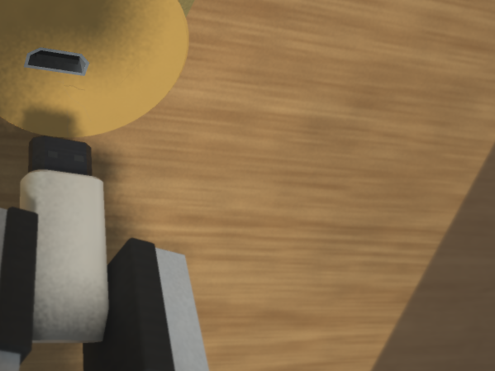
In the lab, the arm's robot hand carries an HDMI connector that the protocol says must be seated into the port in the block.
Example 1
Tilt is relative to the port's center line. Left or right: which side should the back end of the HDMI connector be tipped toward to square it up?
Right
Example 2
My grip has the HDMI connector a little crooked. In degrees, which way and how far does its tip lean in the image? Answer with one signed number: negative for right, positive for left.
-6°
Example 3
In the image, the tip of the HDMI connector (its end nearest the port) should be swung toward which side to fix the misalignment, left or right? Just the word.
left
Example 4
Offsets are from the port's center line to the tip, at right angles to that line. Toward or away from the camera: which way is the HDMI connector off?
Away from the camera
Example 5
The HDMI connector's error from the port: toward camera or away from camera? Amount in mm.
Away from camera, 2.3 mm.
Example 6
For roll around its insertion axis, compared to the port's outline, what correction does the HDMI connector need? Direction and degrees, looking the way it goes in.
Counterclockwise 6°
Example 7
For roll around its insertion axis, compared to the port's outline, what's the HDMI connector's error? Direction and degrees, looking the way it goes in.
Clockwise 6°
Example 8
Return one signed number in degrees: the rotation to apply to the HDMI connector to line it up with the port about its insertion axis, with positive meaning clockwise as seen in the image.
-6
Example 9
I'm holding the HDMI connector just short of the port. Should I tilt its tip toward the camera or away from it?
Away from the camera.
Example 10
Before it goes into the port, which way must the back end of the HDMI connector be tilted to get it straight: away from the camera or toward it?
The back end must be tilted 17° toward the camera.
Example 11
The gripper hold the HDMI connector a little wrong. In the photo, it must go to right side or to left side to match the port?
Right side
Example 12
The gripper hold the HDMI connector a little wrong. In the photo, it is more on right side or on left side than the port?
Left side
